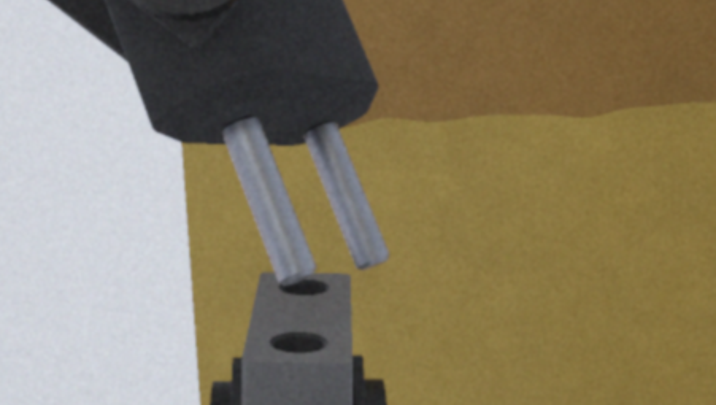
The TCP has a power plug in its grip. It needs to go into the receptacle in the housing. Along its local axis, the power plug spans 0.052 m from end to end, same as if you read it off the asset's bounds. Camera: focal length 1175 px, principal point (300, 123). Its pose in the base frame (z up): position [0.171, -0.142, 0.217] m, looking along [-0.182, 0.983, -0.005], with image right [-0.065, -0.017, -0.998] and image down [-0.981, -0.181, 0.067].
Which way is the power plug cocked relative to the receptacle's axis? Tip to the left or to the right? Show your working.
Tip at (339, 271)
30 mm back along its center line: (246, 37)
If it were straight, that would be at (343, 7)
The difference has a component of 98.4 px to the left
At about 8.74 px/mm, that's 98.4 / 8.74 = 11.3 mm
Its tail end leans asin(11.3 / 30) = 22° that way, so its tip points to the right
=> right
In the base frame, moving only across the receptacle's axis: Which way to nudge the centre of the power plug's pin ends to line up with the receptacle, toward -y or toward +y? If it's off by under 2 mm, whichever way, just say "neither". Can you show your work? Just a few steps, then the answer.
Move to the right ≈ -4.3 mm, along [-0.07, -0.04, -1.00]
Move further from the camera ≈ 3.2 mm, along [0.00, 1.00, -0.04]
y: -4.3 × -0.04 + 3.2 × 1.0 = 3.4 mm
=> +y
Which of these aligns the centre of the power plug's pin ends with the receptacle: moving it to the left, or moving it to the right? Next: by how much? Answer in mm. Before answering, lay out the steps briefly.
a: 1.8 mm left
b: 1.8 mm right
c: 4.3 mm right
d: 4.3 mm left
Tip at (339, 271), receptacle at (301, 312)
Gap along the axis ≈ 6.1 mm
Pushed straight in, it lands at (338, 322)
Its miss has a component of 37.4 px to the right
Scale that way ≈ 8.61 px/mm
Offset = 37.4 / 8.61 = 4.3 mm
=> d
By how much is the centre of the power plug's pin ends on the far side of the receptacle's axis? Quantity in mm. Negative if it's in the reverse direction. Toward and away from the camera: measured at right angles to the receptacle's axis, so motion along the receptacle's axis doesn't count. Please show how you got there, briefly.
Tip at (339, 271), receptacle at (301, 312)
Gap along the axis ≈ 6.1 mm
Pushed straight in, it lands at (338, 322)
Its miss has a component of 9.4 px nearer to the camera
Scale that way ≈ 2.96 px/mm
Offset = 9.4 / 2.96 = 3.2 mm
=> -3.2
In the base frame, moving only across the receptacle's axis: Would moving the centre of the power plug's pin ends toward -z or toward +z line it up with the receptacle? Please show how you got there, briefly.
Move to the right ≈ -4.3 mm, along [-0.07, -0.04, -1.00]
Move further from the camera ≈ 3.2 mm, along [0.00, 1.00, -0.04]
z: -4.3 × -1.0 + 3.2 × -0.04 = 4.2 mm
=> +z
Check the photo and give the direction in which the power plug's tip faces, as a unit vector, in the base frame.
[-0.87, -0.39, -0.30]
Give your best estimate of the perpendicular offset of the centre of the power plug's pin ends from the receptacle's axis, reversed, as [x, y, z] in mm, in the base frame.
[0.3, 3.3, 4.2]
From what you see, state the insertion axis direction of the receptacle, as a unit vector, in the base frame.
[-1.00, 0.00, 0.07]
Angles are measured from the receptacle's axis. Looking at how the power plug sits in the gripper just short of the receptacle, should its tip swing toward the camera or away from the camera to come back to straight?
Its tip should swing 24° away from the camera.
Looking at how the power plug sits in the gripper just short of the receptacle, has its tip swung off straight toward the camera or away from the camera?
Its tip has swung 24° toward the camera.
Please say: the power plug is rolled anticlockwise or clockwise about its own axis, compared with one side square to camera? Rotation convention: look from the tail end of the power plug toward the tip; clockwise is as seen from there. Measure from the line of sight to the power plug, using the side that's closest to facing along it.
clockwise
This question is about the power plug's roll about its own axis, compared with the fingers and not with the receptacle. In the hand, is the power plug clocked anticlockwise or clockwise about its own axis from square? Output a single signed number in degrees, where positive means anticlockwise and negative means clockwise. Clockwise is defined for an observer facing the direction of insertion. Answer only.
-30
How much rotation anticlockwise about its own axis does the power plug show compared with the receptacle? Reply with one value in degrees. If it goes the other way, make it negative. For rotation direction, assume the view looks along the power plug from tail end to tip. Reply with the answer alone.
-24
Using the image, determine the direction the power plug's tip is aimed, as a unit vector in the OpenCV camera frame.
[0.36, 0.90, -0.23]
